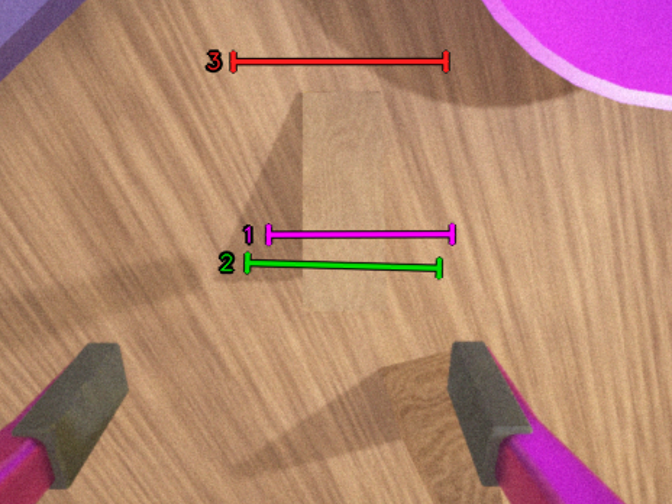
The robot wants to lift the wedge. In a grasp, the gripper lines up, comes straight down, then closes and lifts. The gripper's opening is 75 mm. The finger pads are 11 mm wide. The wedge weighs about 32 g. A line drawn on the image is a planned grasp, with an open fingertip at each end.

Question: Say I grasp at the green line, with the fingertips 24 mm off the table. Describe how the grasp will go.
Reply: It's held firmly, and lifts cleanly.
